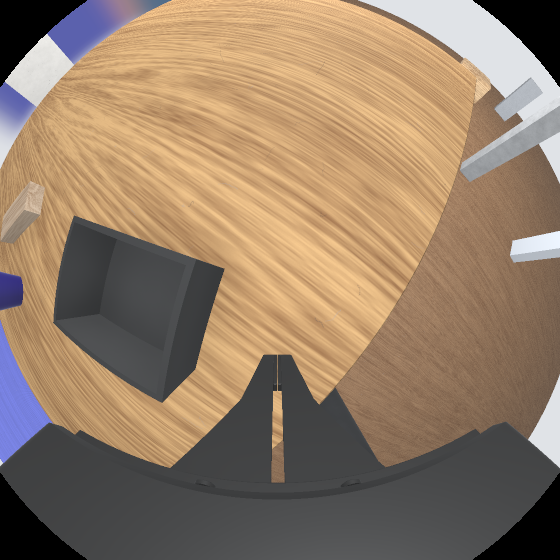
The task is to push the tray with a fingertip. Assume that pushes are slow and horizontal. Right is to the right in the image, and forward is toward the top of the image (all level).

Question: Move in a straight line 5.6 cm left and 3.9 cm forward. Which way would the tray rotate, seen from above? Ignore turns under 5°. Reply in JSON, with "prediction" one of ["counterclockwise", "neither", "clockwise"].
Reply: {"prediction": "counterclockwise"}

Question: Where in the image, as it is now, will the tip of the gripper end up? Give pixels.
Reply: (193, 297)

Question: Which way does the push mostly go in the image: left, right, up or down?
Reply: left

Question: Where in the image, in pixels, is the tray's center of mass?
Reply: (132, 297)
